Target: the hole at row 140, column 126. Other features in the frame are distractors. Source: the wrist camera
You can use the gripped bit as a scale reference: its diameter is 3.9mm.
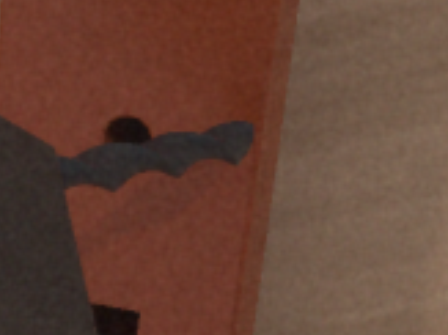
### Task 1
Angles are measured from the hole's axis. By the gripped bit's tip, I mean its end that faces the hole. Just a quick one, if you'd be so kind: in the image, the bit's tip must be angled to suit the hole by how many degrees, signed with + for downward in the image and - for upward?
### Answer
-8°

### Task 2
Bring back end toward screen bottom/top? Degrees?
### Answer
Toward screen bottom, 8°

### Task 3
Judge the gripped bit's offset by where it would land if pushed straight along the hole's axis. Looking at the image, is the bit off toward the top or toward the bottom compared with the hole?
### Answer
It's off toward the top of the image.

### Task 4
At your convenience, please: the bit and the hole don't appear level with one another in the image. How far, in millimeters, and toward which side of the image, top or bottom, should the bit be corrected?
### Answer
Toward the bottom, 2 mm

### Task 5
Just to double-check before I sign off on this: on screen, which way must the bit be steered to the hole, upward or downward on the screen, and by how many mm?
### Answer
Downward, 2 mm

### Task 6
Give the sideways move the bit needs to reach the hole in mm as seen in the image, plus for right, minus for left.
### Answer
-10 mm

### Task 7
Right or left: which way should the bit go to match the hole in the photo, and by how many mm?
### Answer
Left, 10 mm

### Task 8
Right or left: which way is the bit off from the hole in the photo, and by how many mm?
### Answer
Right, 10 mm

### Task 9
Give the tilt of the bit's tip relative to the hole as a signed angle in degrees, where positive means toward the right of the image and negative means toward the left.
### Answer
+20°
